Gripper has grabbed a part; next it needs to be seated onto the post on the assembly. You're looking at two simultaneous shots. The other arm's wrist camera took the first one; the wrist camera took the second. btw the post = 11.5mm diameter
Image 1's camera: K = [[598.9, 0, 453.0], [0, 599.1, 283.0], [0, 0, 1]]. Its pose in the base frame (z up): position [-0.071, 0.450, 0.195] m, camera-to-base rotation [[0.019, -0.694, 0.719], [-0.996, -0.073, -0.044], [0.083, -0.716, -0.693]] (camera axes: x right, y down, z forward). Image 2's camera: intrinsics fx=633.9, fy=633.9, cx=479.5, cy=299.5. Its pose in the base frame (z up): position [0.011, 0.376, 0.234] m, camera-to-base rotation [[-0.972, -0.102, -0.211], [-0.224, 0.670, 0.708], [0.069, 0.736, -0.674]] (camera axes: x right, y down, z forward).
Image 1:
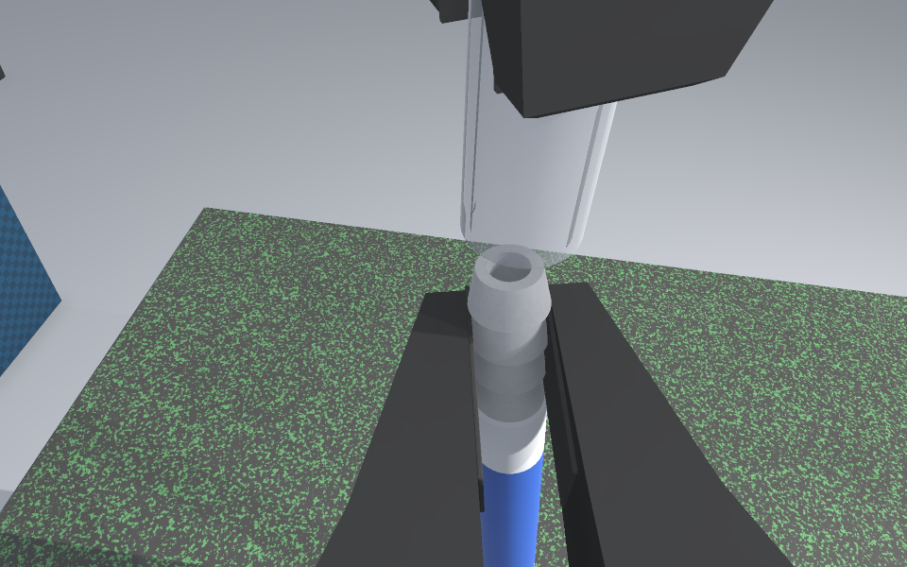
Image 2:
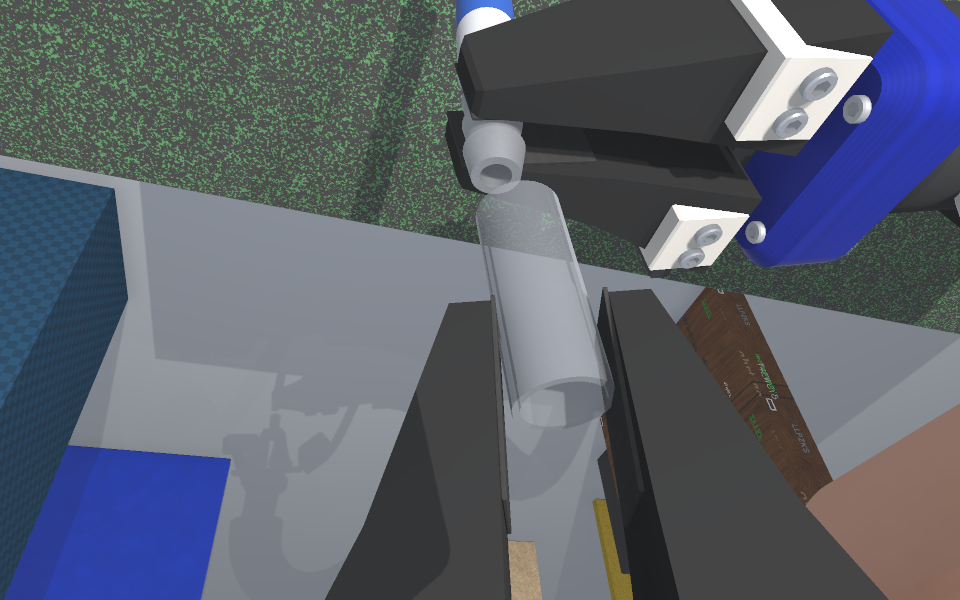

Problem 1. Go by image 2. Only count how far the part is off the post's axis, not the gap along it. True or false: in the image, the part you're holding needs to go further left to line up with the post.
True

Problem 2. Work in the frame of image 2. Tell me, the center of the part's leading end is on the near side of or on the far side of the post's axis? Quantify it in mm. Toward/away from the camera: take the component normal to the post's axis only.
Near side, 0.2 mm

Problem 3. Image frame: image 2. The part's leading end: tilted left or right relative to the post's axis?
Left

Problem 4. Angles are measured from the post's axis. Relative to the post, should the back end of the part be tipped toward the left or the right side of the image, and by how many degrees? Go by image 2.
Toward the left side, 6 degrees

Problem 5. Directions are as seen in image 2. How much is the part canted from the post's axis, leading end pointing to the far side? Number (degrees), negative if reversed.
3
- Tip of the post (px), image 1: x=509, y=266
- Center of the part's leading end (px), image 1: x=521, y=225
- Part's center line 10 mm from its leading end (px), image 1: x=531, y=154
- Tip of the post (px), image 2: x=496, y=176
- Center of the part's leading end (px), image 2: x=517, y=211
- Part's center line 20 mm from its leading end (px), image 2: x=540, y=305
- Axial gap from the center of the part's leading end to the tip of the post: 9.0 mm
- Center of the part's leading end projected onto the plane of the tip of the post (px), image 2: x=513, y=173
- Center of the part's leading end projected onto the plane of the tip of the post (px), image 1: x=520, y=281

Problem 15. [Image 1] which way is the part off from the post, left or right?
right

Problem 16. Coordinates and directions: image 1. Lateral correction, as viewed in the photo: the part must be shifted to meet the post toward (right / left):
Left
